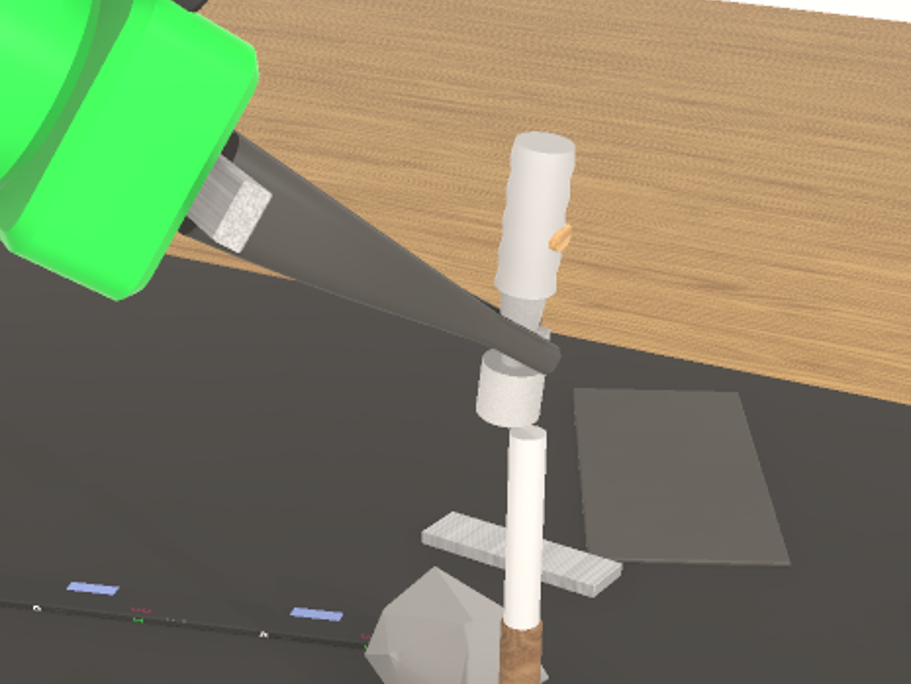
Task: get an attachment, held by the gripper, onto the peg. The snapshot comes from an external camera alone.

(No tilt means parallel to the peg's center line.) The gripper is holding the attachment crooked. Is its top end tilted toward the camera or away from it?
toward

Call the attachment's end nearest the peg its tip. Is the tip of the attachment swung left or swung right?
It's swung left.

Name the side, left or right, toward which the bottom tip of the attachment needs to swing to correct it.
right

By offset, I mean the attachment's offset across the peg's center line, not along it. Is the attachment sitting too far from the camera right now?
No

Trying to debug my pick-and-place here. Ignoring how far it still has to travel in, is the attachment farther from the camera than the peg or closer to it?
Closer

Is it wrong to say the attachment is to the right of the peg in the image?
Yes

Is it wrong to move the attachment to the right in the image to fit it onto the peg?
No

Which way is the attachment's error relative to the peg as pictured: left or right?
Left
